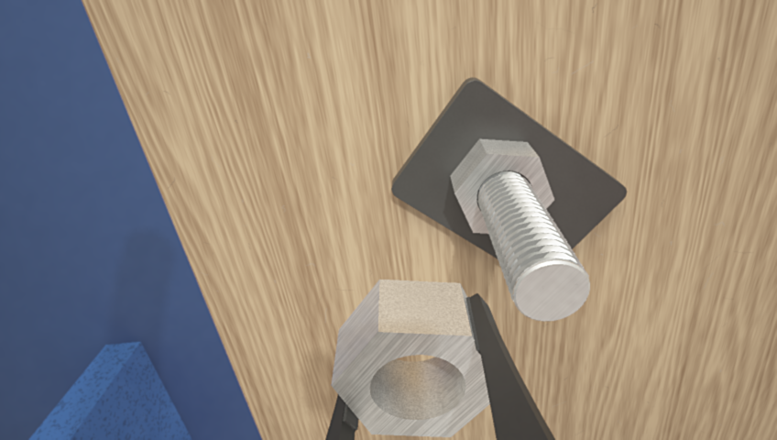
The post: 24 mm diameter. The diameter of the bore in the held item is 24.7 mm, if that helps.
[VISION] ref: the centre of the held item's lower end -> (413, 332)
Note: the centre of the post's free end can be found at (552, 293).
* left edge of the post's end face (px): (516, 301)
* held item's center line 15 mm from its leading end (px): (416, 372)
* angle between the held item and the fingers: 3°
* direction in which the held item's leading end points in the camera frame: [0.00, -0.50, 0.87]
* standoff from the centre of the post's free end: 9.2 mm
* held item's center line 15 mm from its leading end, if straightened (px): (415, 371)
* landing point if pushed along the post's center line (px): (413, 311)
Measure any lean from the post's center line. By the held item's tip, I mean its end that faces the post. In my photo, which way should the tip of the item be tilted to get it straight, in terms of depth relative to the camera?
Away from the camera
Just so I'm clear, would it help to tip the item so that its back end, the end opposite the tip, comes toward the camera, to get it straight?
Yes
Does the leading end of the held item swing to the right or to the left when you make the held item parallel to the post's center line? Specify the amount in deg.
1° right
